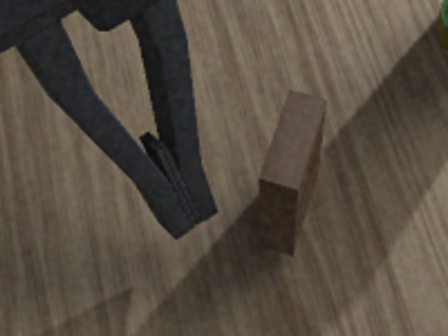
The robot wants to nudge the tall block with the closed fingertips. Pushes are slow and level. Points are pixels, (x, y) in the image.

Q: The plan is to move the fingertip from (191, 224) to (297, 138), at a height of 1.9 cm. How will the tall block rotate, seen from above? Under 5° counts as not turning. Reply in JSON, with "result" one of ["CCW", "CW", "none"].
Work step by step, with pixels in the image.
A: In the image, it goes mostly right.
The center of mass is at (291, 175). Projected to the push's height, it's at (290, 190).
The push's line passes above the center of mass.
Pushing right, above the center of mass, turns it clockwise.
Answer: {"result": "CW"}
